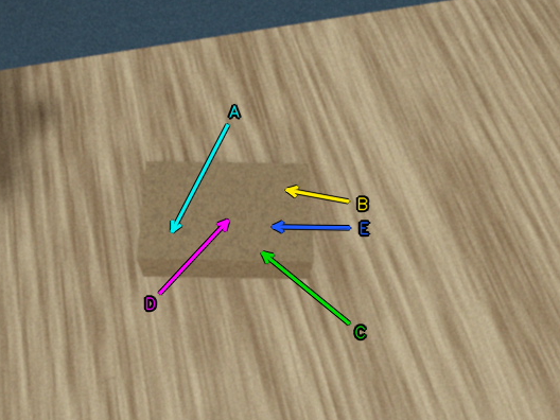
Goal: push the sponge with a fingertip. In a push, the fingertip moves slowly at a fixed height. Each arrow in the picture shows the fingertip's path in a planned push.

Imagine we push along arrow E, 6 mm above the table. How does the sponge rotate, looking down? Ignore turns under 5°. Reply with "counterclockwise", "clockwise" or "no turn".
no turn
